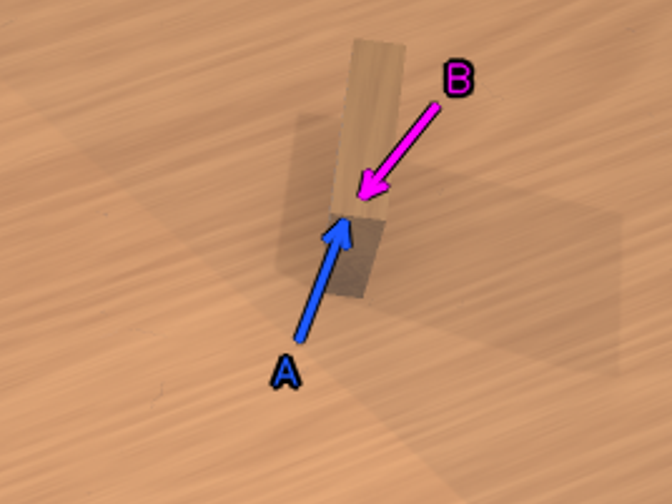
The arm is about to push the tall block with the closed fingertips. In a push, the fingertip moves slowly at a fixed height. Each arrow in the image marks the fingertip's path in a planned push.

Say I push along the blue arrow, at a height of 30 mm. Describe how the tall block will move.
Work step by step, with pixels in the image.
The push goes from [299, 339] to [343, 223].
In the image, it goes mostly up.
The center of mass is at [358, 179]. Projected to the push's height, it's at [356, 188].
The push's line passes through the center of mass.
Pushing up, through the center of mass, slides it with almost no turn.
Answer: It slides along with almost no turn.
